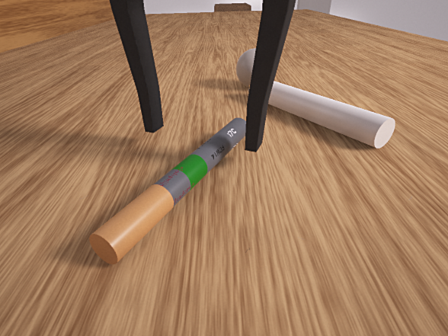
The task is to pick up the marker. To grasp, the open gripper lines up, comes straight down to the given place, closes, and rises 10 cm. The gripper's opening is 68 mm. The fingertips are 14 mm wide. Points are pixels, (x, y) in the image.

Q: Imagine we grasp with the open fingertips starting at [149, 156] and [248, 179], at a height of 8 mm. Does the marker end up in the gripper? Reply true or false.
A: true
